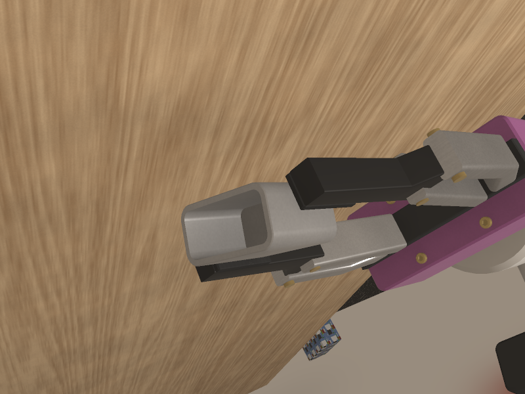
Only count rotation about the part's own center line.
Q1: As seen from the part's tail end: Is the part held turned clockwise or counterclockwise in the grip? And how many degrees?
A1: Counterclockwise, 17 degrees
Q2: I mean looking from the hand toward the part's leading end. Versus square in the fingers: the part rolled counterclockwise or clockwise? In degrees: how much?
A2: Counterclockwise, 17 degrees
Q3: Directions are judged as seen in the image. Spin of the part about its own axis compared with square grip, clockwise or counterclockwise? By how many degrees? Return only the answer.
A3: Clockwise, 17 degrees
